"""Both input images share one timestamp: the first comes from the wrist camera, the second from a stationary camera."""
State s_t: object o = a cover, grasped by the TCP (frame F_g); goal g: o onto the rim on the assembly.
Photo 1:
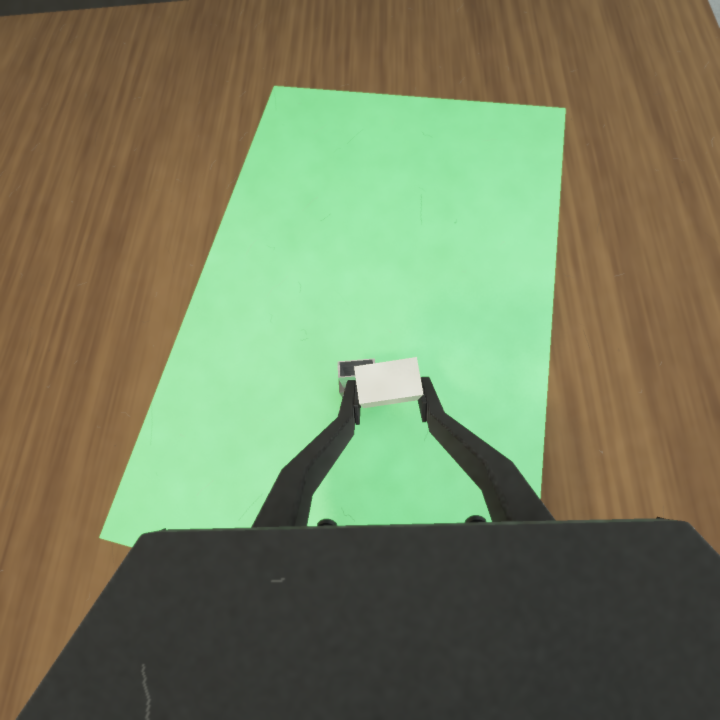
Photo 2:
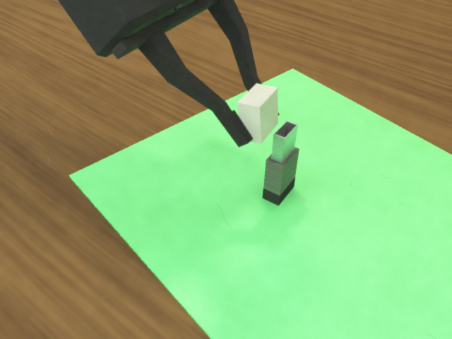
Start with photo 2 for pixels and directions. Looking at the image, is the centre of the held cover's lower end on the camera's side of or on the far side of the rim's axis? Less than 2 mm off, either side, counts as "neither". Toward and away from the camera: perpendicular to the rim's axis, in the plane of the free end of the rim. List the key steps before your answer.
Photo 2: leading end at (259, 131), rim at (285, 129)
Photo 1: leading end at (387, 388), rim at (356, 368)
Let g be the gap along the axis, d the offset away from photo 2's camera, and s the offset to the right in photo 2
s ≈ -17.6 mm
In photo 2 it looks -3.1 mm out along the axis: 0.8 g + 0.6 d + 0.02 s = -3.1
In photo 1 it looks 11.6 mm across the axis (right is positive): -0.97 d - 0.23 s = 11.6
Solving: g = 2.4 mm, d = -7.8 mm
Answer: Camera's side

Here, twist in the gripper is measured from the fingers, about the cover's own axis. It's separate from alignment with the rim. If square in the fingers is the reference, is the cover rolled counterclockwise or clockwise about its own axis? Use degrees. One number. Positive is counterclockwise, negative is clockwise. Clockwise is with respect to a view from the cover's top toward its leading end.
6

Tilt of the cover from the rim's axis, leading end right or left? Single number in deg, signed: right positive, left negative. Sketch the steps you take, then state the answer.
Leading end at (259, 131)
20 mm back along its center line: (258, 105)
If it were straight, that would be at (261, 106)
The difference has a component of 3.0 px left
At about 1.55 px/mm, that's 3.0 / 1.55 = 1.9 mm
Its top leans asin(1.9 / 20) = 5° that way, so its leading end points right
Answer: 5

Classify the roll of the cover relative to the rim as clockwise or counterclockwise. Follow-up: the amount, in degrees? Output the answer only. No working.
Counterclockwise, 4°

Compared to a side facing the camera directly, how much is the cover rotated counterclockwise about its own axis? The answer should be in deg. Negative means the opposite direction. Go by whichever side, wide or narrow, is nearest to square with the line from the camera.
-28
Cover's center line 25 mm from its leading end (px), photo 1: (388, 381)
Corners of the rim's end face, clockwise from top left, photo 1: (337, 361), (374, 358), (376, 374), (338, 377)
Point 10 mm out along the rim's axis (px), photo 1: (354, 362)
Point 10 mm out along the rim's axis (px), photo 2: (287, 117)
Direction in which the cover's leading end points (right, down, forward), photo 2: [0.09, 0.77, 0.63]
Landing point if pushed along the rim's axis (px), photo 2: (259, 134)
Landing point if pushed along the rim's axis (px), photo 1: (387, 389)
